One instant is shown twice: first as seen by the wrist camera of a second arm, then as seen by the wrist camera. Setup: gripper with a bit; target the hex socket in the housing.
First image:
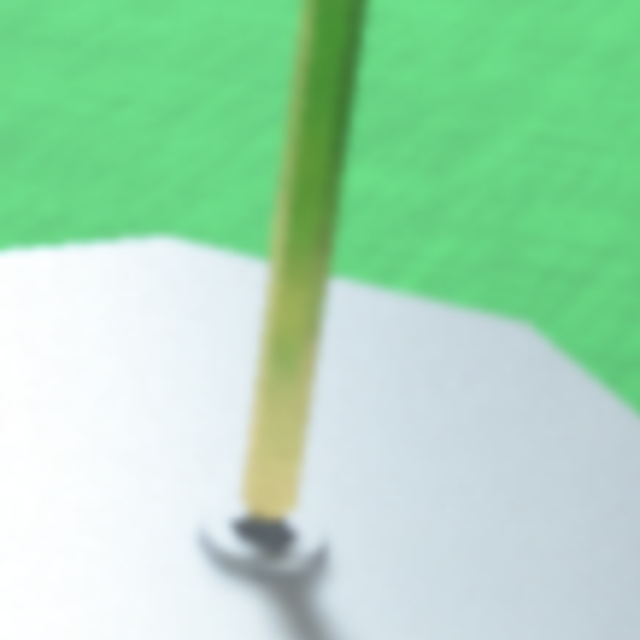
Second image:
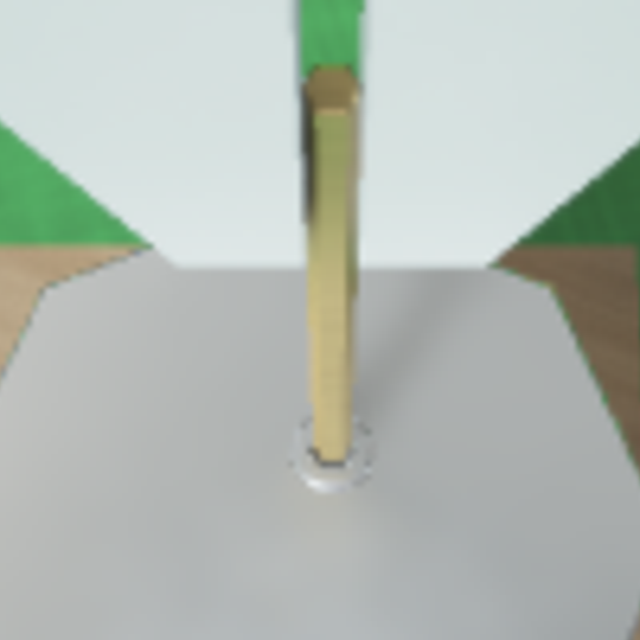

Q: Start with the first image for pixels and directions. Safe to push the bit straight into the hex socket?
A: Yes. It's lined up and straight, so push it straight in.
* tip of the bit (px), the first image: (267, 507)
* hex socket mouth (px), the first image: (264, 530)
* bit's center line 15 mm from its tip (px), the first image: (303, 236)
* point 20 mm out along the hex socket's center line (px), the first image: (313, 165)
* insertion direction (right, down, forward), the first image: [-0.11, 0.86, 0.51]
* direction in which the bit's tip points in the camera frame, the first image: [-0.11, 0.86, 0.50]
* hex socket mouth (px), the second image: (332, 449)
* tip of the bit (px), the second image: (332, 445)
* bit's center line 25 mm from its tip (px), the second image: (332, 356)
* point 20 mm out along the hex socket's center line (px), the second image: (332, 381)
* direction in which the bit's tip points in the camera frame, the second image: [0.00, 0.32, 0.95]
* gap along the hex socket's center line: 1.4 mm
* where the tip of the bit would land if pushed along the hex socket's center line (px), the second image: (332, 449)
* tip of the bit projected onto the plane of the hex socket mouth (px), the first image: (264, 530)

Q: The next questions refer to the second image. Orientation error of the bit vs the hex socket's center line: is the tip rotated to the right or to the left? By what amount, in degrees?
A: 0°

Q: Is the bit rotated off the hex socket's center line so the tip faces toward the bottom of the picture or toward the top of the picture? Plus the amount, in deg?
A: 0°
